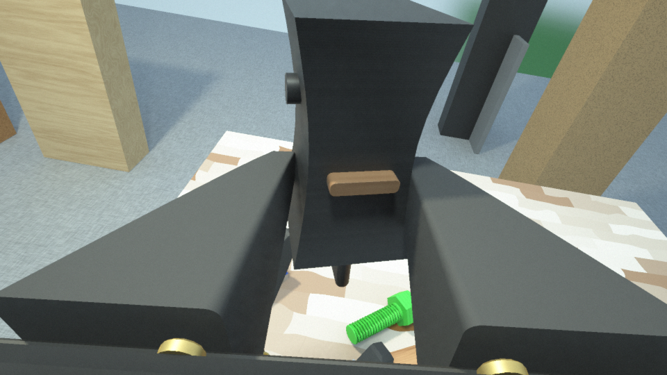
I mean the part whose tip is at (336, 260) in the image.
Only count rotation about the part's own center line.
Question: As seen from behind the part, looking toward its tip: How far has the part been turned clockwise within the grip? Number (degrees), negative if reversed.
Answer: -14
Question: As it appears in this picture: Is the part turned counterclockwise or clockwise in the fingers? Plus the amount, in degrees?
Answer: Counterclockwise, 14°
